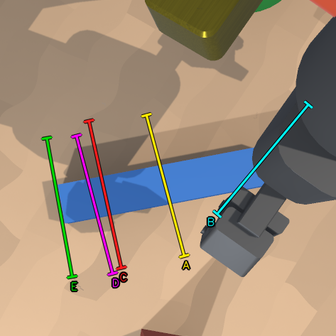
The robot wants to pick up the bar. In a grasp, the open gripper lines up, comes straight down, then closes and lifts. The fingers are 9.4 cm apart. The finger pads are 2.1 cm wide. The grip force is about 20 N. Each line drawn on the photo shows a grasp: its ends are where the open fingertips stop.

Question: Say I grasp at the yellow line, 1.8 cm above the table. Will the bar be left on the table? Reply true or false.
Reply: false
